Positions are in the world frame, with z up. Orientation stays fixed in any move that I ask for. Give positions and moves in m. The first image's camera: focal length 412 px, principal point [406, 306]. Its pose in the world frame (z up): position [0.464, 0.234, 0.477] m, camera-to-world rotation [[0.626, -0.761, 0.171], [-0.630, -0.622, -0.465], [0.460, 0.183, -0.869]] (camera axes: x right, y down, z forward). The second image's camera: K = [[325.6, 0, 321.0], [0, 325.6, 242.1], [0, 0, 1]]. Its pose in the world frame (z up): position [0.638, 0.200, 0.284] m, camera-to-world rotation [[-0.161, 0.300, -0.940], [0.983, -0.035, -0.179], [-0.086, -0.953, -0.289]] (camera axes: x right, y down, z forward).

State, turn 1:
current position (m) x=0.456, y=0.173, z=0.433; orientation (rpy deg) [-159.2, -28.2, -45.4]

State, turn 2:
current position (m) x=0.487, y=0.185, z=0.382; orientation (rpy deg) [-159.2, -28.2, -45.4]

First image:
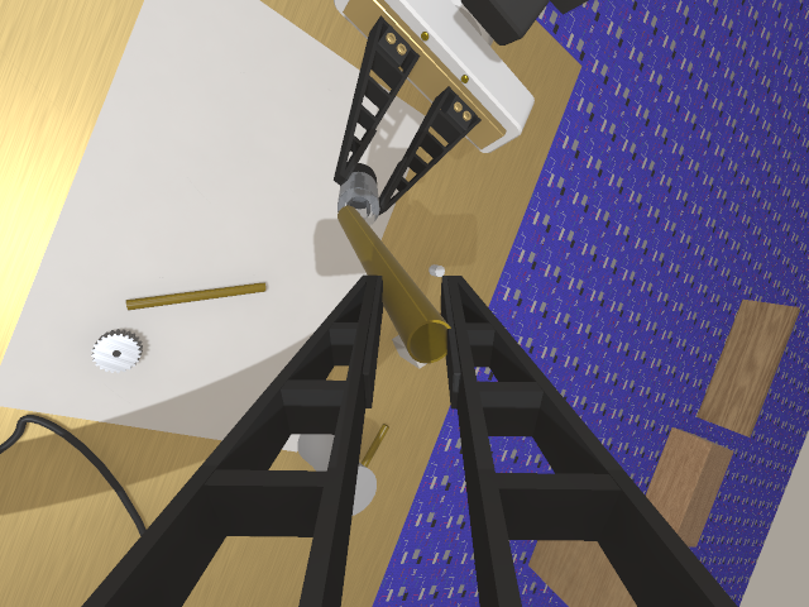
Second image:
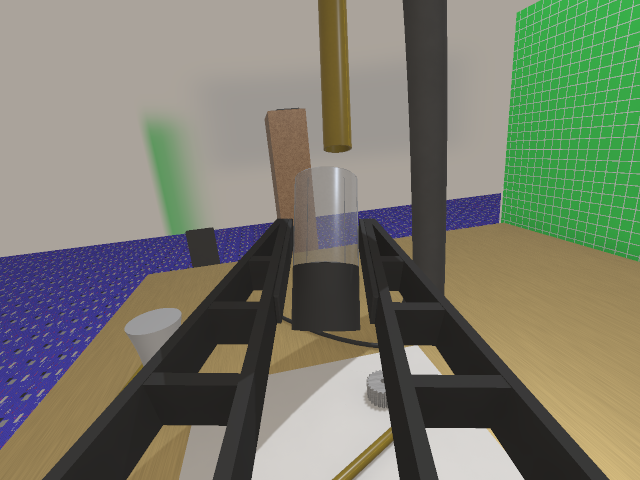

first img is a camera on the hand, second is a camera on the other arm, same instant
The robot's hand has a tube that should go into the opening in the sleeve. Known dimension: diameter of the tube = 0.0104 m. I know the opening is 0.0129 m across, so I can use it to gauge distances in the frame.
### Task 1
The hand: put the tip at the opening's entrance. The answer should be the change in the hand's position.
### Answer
x=0.009, y=-0.004, z=-0.010
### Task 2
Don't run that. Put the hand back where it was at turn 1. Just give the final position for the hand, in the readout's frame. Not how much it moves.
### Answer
x=0.456, y=0.173, z=0.433
